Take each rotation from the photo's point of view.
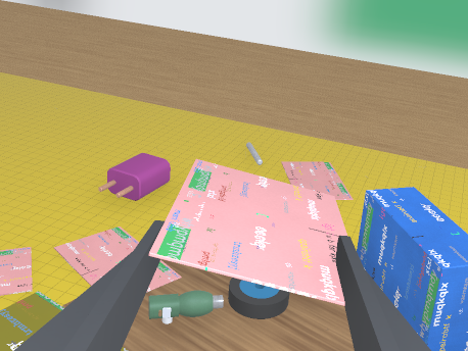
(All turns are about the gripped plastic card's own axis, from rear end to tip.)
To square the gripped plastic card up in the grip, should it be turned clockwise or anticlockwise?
Anticlockwise
